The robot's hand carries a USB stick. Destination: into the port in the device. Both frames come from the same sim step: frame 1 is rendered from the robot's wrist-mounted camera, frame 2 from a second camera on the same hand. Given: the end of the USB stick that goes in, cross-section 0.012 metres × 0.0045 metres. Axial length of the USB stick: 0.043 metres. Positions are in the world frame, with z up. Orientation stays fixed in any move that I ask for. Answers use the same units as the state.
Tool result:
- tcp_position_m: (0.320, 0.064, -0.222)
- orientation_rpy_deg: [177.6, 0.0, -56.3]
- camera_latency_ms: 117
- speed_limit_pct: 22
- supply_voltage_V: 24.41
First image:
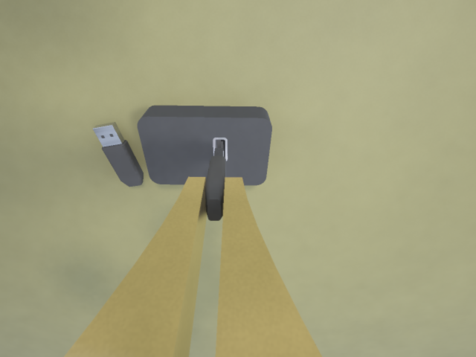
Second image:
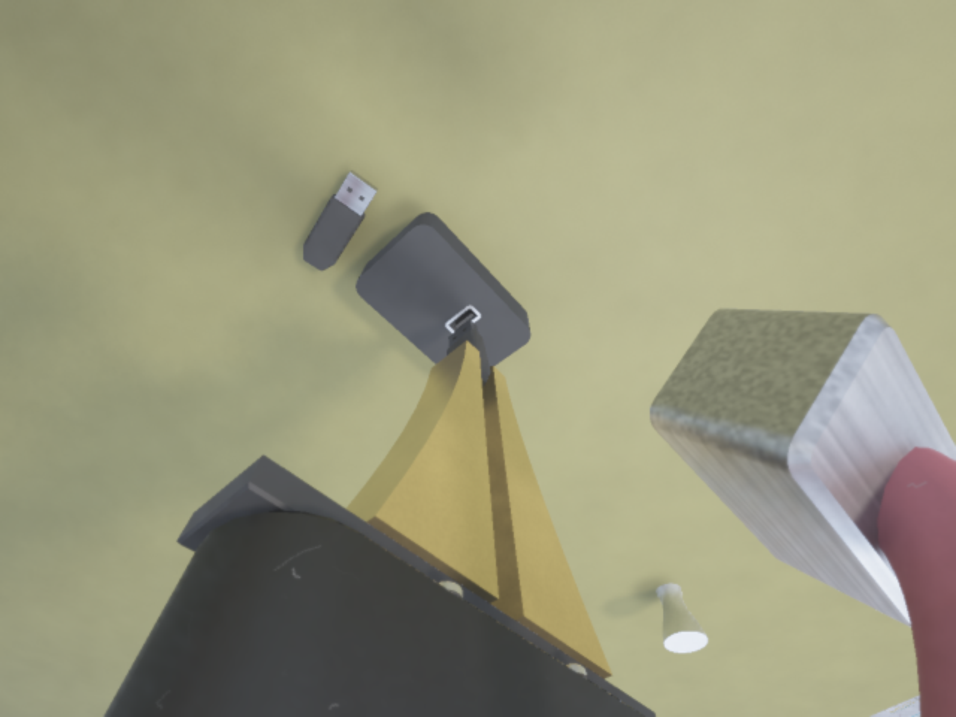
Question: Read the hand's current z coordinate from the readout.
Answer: -0.222 m
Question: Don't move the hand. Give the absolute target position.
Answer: (0.320, 0.064, -0.222)
